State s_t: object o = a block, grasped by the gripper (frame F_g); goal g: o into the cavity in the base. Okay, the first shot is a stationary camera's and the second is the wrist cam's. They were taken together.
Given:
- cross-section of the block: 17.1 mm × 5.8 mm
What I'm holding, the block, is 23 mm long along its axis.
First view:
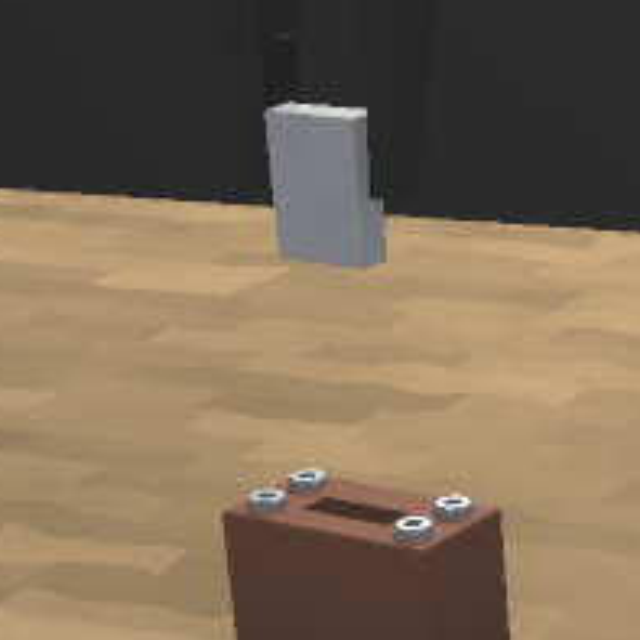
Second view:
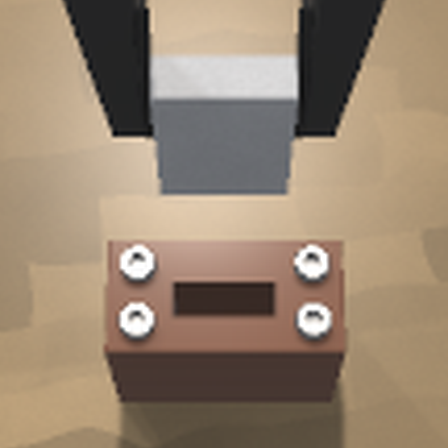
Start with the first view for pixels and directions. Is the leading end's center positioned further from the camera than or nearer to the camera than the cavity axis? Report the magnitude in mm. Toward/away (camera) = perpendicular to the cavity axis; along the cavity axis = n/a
0.0 mm
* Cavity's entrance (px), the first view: (356, 511)
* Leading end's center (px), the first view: (333, 259)
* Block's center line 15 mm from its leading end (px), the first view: (324, 164)
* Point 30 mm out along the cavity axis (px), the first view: (339, 332)
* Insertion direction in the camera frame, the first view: [0.07, 0.90, 0.42]
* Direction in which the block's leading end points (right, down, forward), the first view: [0.07, 0.90, 0.42]
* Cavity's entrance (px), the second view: (224, 299)
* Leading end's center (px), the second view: (223, 177)
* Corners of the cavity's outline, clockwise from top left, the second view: (173, 282), (275, 282), (276, 316), (172, 316)
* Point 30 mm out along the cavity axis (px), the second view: (224, 217)
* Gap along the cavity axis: 41.7 mm
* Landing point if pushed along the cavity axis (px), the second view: (224, 299)
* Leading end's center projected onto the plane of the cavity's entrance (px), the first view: (356, 511)

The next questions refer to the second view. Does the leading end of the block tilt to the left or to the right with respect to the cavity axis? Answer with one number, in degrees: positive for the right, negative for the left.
0
